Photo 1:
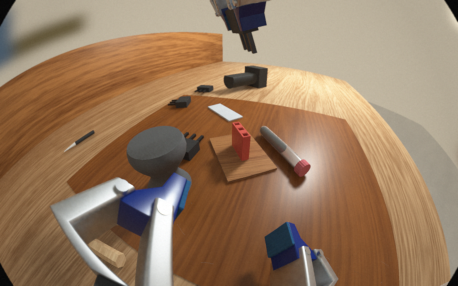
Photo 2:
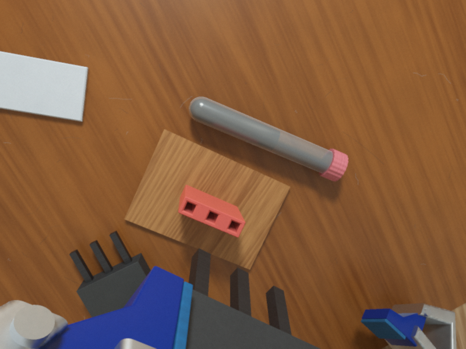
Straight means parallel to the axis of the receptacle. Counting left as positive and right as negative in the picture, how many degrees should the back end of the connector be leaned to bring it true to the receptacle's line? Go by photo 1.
-17°
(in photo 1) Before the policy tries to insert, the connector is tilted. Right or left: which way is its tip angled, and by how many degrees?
Right, 17 degrees
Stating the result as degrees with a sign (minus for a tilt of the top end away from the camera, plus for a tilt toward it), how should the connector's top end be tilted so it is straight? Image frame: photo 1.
-11°
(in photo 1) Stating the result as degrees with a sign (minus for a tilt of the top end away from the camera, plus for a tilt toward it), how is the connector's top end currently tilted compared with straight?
+11°
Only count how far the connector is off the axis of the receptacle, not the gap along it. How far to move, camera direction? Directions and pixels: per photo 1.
3.8 mm toward the camera.
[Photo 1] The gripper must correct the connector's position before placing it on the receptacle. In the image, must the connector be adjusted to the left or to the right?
To the left
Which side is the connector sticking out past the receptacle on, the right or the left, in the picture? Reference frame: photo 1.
right
